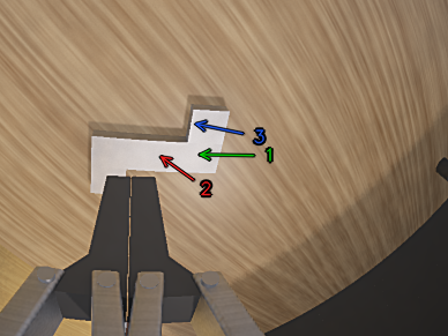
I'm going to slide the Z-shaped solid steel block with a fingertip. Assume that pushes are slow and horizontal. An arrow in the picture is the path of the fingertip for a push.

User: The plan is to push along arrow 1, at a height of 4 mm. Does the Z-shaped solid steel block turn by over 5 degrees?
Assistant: No
